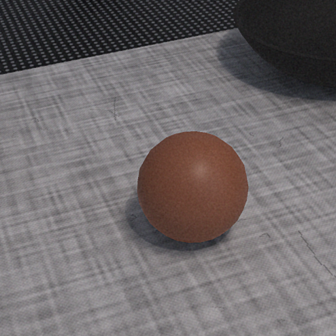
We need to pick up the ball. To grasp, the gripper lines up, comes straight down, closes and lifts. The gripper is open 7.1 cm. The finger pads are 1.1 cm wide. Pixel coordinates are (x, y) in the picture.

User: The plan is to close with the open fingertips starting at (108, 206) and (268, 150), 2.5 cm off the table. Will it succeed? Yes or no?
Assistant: Yes
